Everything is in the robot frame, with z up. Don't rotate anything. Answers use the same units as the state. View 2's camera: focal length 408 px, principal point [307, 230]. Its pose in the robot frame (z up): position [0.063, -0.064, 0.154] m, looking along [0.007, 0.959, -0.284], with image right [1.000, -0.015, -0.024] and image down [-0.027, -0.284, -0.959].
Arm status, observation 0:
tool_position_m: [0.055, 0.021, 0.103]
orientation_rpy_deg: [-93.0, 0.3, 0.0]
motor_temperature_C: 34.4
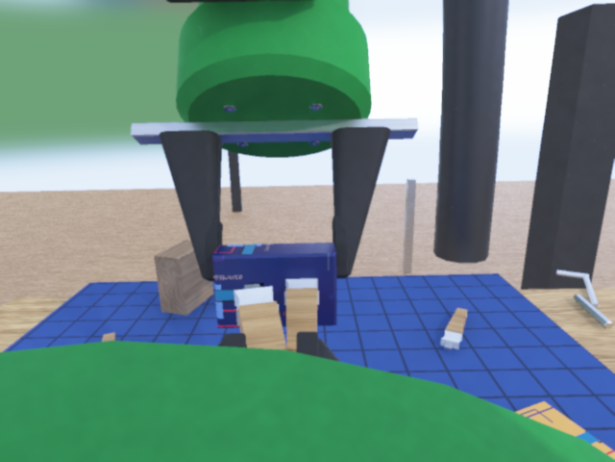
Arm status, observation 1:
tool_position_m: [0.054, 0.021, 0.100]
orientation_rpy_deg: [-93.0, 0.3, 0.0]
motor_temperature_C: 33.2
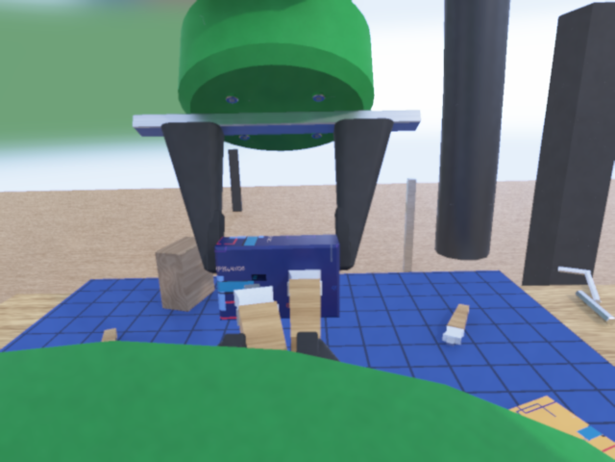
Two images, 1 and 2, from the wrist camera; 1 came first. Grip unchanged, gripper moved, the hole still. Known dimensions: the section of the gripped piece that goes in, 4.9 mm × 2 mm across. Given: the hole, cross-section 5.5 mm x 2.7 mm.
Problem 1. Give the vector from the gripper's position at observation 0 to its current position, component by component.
[-0.001, 0.000, -0.003]
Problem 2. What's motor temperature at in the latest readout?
33.2 C
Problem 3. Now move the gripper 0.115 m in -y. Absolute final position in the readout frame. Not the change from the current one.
[0.054, -0.094, 0.100]
